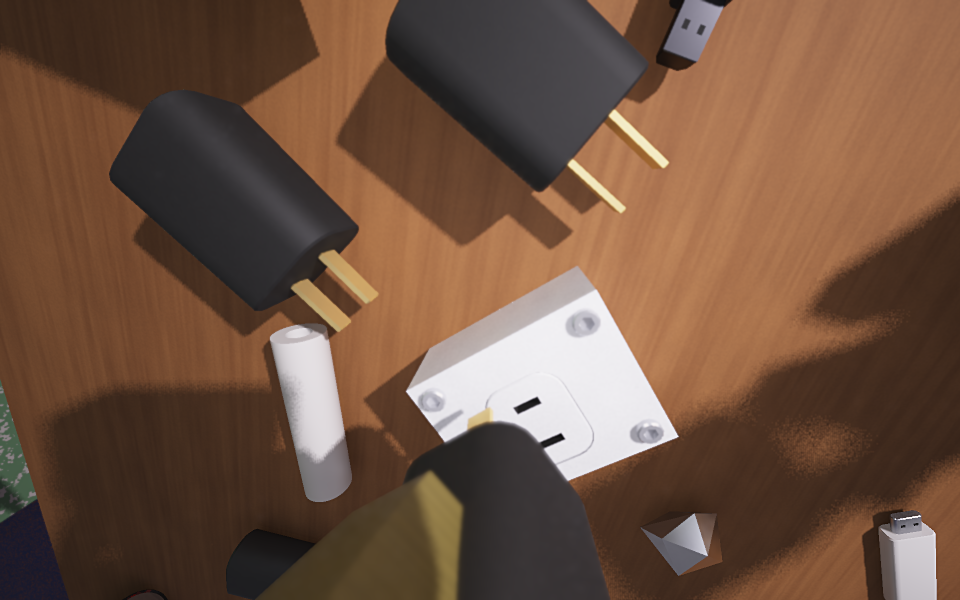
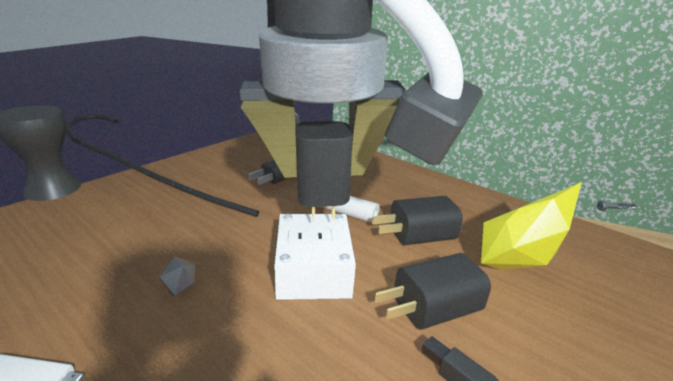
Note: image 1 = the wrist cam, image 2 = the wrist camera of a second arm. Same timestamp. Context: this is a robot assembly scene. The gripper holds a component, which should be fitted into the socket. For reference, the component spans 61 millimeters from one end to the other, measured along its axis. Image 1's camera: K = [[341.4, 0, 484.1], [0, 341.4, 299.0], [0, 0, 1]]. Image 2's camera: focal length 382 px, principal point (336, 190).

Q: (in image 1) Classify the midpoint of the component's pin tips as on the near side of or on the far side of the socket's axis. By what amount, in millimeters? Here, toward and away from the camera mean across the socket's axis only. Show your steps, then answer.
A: Image 1: leading end at (495, 432), socket at (539, 423)
Image 2: leading end at (323, 218), socket at (310, 235)
Let g be the gap along the axis, d the offset away from image 1's camera, and s the offset to the right in image 1
s ≈ -11.0 mm
In image 1 it looks 1.6 mm out along the axis: 0.62 g + 0.78 d + 0.07 s = 1.6
In image 2 it looks 8.2 mm across the axis (right is positive): -0.88 d - 0.48 s = 8.2
Solving: g = 8.0 mm, d = -3.3 mm
=> 3.3 mm to the near side
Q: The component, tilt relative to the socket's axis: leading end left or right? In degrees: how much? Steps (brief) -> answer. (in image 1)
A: Leading end at (495, 432)
30 mm back along its center line: (496, 562)
If it were straight, that would be at (484, 562)
The difference has a component of 12.0 px right
At about 6.35 px/mm, that's 12.0 / 6.35 = 1.9 mm
Its back end leans asin(1.9 / 30) = 4° that way, so its leading end points left
=> 4° left
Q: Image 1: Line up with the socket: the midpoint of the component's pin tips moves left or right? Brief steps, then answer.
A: Leading end at (495, 432), socket at (539, 423)
Gap along the axis ≈ 8.1 mm
Pushed straight in, it lands at (497, 411)
Its miss has a component of 42.2 px left
Scale that way ≈ 3.82 px/mm
Offset = 42.2 / 3.82 = 11.0 mm
=> right
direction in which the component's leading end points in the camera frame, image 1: [0.03, -0.31, 0.95]
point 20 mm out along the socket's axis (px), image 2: (310, 208)
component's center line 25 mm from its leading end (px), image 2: (323, 184)
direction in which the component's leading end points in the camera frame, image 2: [-0.02, 0.85, 0.52]
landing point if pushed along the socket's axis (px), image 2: (322, 228)
